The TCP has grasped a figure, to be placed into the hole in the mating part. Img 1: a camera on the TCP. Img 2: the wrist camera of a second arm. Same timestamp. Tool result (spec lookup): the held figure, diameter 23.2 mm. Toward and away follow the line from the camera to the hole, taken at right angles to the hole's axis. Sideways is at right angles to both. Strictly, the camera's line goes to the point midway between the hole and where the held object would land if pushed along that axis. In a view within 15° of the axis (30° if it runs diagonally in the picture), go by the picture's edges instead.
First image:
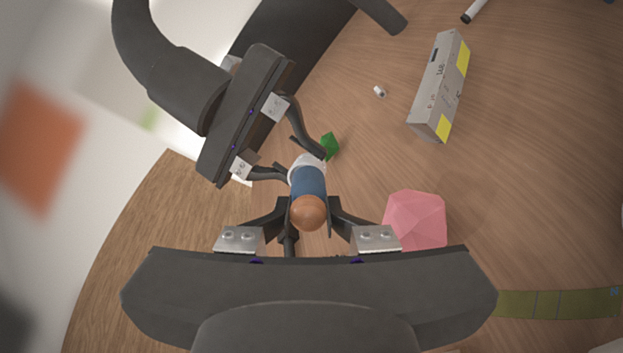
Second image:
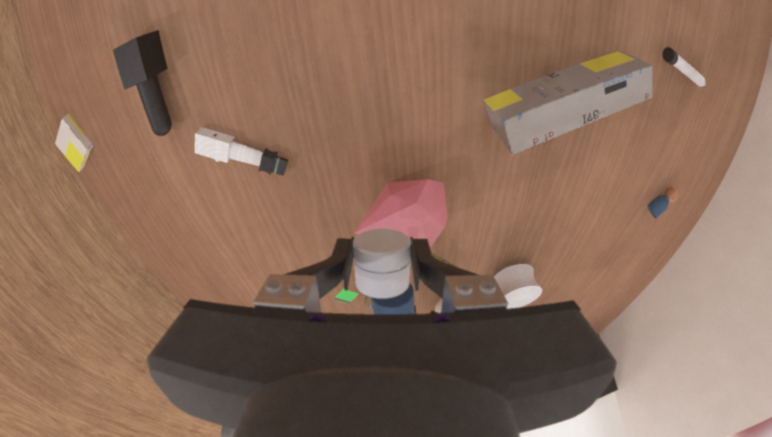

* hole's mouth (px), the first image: (304, 179)
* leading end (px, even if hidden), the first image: (308, 180)
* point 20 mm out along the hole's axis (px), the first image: (298, 191)
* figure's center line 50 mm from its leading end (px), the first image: (308, 223)
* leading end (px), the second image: (391, 291)
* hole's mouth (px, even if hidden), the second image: (382, 281)
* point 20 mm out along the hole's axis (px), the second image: (382, 311)
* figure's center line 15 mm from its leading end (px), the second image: (393, 309)
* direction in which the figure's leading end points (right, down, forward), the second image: [-0.08, -0.85, -0.53]
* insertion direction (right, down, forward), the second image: [0.00, -0.93, -0.38]
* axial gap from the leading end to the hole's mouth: 7.4 mm
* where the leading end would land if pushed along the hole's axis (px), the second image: (392, 279)
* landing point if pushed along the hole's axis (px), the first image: (310, 176)
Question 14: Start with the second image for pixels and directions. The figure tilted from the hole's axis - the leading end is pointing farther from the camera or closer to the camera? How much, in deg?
closer, 10 deg
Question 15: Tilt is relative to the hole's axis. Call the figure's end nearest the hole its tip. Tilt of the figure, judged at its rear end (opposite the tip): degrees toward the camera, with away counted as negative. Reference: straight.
-10°
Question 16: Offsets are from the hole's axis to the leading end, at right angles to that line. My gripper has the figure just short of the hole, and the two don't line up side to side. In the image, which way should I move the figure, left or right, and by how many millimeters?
Left, 4.9 mm
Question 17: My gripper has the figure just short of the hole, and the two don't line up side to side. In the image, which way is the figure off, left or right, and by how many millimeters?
Right, 4.9 mm
